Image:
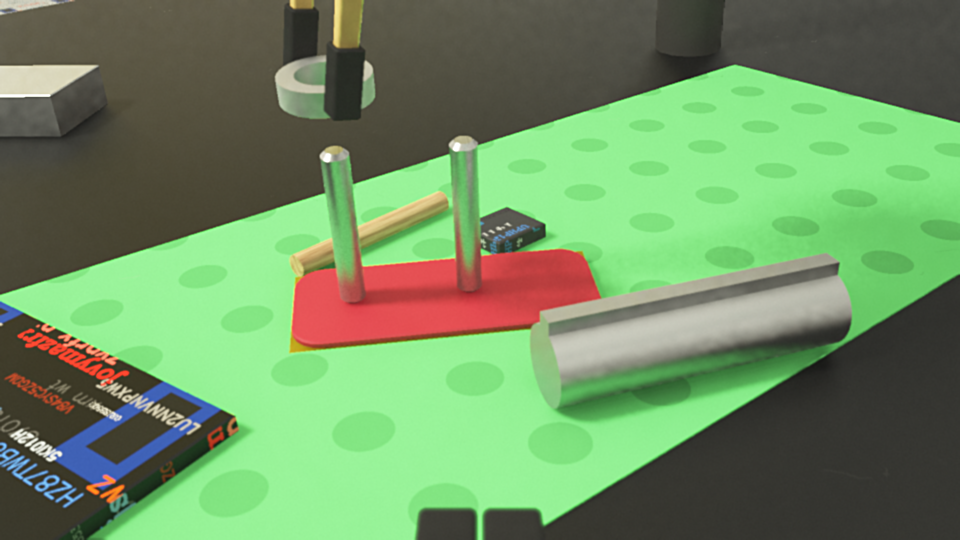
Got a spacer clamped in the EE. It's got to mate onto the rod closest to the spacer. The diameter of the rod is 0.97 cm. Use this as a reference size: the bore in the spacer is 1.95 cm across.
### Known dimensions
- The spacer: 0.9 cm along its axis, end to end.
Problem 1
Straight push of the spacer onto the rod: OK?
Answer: Yes. It's lined up and straight, so slide it straight on.
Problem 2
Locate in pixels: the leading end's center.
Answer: (327, 98)
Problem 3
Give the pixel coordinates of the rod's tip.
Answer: (333, 150)
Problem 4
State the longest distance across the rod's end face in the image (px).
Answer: 19 px
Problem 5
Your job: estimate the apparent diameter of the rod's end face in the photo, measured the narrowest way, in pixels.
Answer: 8 px
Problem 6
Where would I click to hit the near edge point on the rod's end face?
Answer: (334, 154)
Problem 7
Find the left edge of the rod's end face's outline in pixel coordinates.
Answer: (324, 151)
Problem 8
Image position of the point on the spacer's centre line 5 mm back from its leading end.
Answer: (325, 83)
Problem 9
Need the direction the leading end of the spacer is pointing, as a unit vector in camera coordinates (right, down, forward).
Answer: [0.03, 0.82, 0.57]
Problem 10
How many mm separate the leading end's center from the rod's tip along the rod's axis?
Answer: 18.7 mm
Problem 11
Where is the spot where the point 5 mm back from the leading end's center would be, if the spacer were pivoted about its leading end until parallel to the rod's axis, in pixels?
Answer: (325, 83)
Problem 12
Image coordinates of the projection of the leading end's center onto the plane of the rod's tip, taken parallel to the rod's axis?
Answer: (334, 150)
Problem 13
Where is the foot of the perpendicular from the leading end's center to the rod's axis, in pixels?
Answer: (326, 98)
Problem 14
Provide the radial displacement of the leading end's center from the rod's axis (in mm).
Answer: 0.2 mm
